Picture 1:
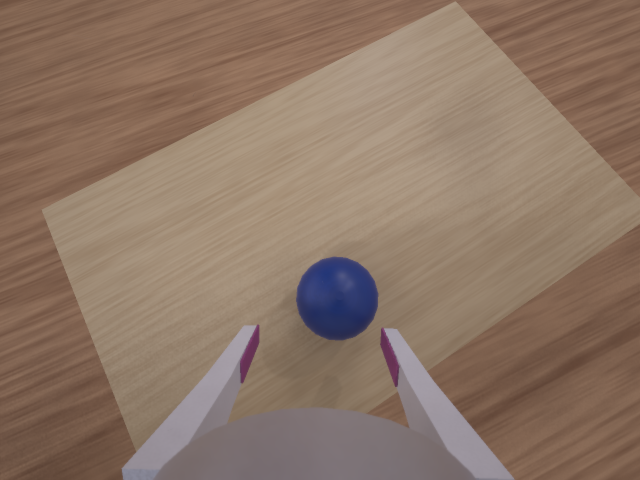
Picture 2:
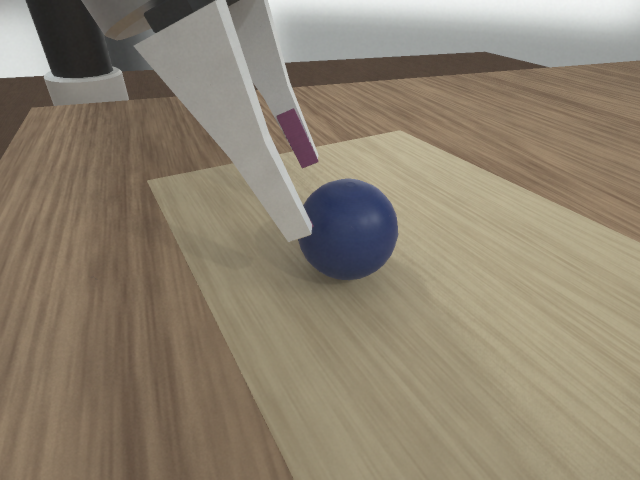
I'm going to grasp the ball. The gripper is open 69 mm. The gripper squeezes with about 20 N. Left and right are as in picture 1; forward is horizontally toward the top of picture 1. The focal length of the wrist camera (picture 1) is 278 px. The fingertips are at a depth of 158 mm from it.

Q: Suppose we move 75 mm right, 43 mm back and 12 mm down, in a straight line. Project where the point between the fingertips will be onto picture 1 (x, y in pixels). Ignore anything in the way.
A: (450, 412)

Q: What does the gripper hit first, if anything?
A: Nothing
